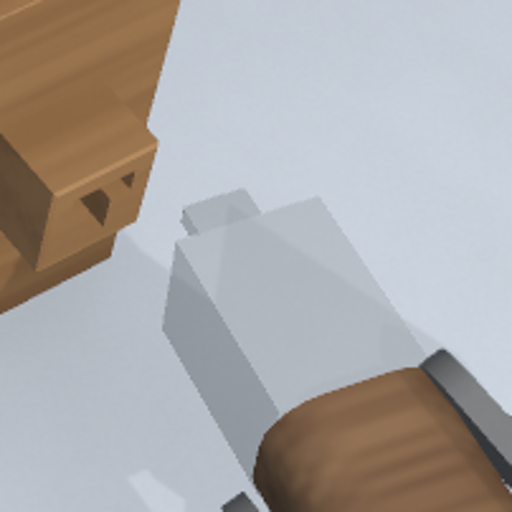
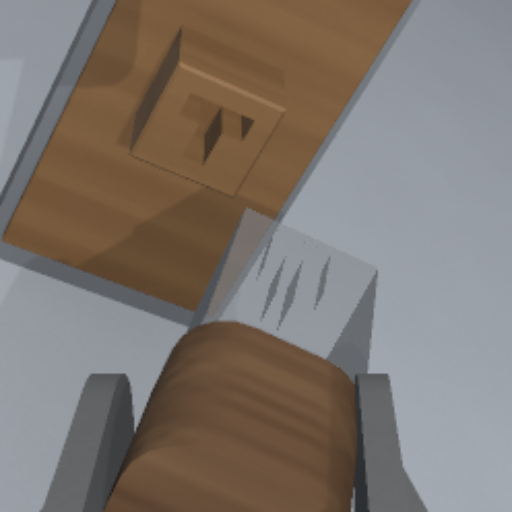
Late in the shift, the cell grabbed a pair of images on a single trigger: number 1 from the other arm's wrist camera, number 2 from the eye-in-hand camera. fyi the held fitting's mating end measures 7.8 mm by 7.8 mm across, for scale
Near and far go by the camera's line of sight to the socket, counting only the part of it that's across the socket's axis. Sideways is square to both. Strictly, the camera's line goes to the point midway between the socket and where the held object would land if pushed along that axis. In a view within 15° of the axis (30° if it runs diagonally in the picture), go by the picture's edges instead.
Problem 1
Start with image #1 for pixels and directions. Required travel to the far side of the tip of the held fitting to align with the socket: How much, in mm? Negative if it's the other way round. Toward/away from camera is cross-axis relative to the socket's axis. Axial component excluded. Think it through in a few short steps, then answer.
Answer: Image #1: tip at (209, 217), socket at (98, 209)
Image #2: tip at (291, 263), socket at (207, 134)
Let g be the gap along the axis, d the offset away from image #1's camera, and s the offset to the right in image #1
s ≈ 8.7 mm
In image #1 it looks 8.9 mm out along the axis: 0.91 g + 0.41 d - 0.01 s = 8.9
In image #2 it looks 16.3 mm out along the axis: 0.51 g + 0.85 d - 0.12 s = 16.3
Solving: g = 0.9 mm, d = 19.8 mm
=> -19.8
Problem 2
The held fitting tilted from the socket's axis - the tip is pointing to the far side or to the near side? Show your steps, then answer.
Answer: If it were straight, the held fitting would be seen about 68° from end-on
It's seen about 60° from end-on
Its tail end leans 68 - 60 = 8° to the near side, so its tip points to the far side
=> Far side
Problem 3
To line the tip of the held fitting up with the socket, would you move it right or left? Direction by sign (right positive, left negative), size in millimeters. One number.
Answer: -8.7
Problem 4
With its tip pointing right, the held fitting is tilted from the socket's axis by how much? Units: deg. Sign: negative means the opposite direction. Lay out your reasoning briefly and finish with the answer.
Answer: Tip at (209, 217)
30 mm back along its center line: (340, 426)
If it were straight, that would be at (388, 410)
The difference has a component of 46.9 px left
At about 9.36 px/mm, that's 46.9 / 9.36 = 5.0 mm
Its tail end leans asin(5.0 / 30) = 10° that way, so its tip points right
=> 10
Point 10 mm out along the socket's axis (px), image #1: (156, 274)
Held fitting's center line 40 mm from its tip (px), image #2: (237, 472)
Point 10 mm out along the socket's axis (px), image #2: (206, 179)
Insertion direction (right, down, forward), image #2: [-0.06, -0.51, 0.86]
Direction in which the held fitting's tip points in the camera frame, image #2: [0.12, -0.38, 0.92]
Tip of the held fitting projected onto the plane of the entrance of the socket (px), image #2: (290, 258)
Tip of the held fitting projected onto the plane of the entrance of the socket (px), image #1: (203, 210)
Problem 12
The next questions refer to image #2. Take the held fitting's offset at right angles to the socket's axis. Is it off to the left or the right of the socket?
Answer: right
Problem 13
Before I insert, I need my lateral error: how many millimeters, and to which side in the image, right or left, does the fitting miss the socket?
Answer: 9.8 mm, right
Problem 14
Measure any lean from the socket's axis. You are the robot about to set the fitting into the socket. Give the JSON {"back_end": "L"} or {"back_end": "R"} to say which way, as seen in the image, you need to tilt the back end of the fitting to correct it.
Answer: {"back_end": "R"}
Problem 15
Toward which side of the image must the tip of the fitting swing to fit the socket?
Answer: Left
